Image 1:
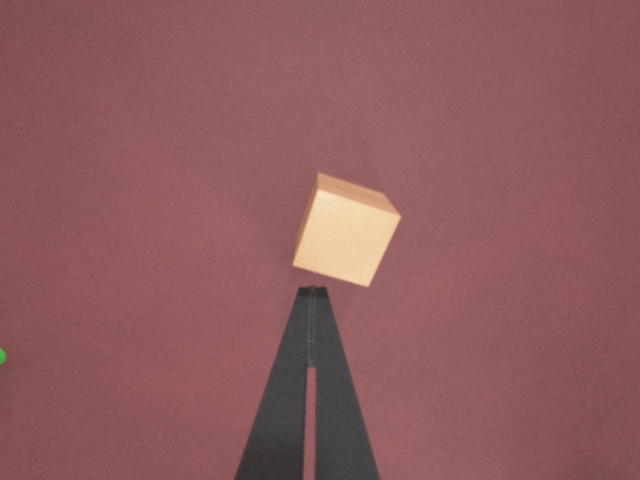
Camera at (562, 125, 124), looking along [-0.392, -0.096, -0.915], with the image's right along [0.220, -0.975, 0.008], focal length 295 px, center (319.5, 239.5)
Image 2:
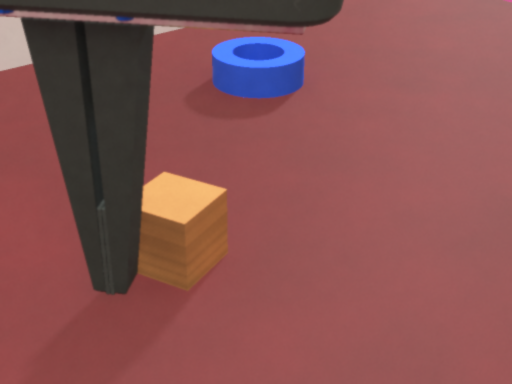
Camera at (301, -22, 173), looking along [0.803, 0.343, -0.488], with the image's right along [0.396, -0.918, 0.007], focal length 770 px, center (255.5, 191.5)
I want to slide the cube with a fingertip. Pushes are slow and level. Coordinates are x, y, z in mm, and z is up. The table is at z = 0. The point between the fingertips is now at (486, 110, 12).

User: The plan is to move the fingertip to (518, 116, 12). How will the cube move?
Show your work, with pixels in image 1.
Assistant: The push goes from (312, 296) to (314, 229).
In image 1, it goes mostly up.
The center of mass is at (341, 226).
The push's line passes left of the center of mass.
Pushing up, left of the center of mass, turns it clockwise.
Answer: It slides, and turns clockwise by about 20° (seen from above).
